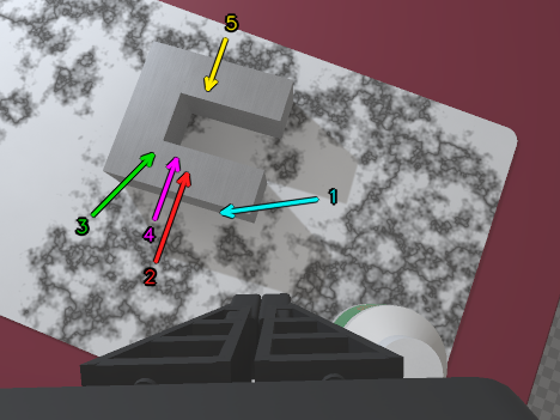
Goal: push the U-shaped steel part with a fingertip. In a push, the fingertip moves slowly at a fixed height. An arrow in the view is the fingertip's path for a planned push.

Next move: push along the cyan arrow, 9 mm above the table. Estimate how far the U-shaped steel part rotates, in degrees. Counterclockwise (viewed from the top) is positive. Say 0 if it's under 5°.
-25
